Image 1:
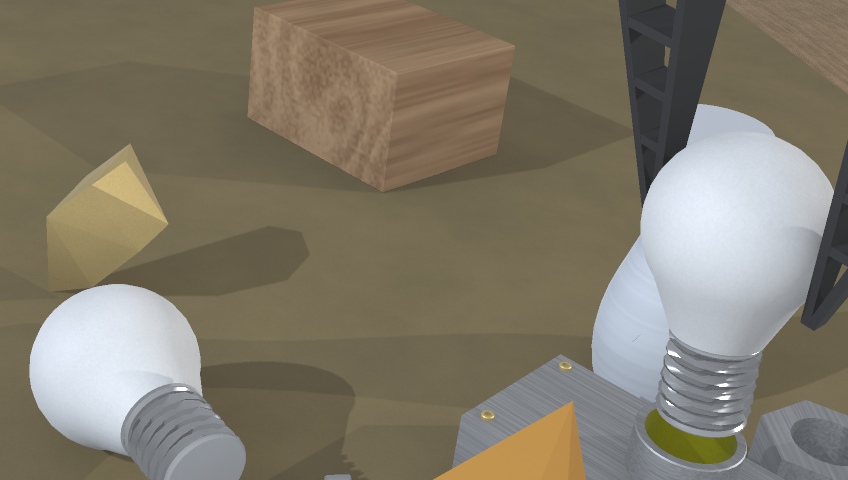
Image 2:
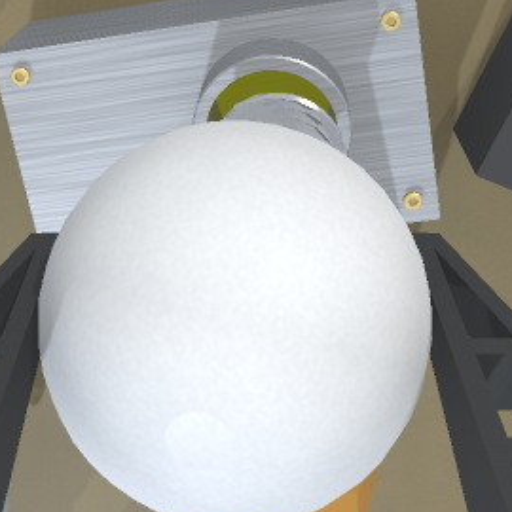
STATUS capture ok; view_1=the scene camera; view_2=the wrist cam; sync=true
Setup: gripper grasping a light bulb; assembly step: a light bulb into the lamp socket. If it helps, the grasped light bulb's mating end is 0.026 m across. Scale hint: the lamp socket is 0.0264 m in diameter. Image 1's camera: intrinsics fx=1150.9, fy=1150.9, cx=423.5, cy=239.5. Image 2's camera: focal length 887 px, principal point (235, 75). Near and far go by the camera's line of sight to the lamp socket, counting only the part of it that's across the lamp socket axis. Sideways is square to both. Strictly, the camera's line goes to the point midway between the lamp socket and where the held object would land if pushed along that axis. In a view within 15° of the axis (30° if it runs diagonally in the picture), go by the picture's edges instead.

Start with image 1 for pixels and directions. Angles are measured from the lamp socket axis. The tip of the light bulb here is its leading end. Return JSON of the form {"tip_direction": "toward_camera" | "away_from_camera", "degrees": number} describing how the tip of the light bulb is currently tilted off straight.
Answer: {"tip_direction": "toward_camera", "degrees": 3.3}
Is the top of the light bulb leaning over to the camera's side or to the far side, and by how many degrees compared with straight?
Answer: To the far side, 3.3 degrees.
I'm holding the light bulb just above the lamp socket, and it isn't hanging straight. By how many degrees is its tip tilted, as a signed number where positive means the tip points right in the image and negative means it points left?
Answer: 4.5°
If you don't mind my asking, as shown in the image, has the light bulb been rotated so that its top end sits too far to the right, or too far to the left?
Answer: Its top end sits 4.5° too far to the left.
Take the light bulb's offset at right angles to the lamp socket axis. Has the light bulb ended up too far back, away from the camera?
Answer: No
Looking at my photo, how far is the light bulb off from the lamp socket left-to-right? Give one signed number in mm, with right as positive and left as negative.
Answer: +1.1 mm
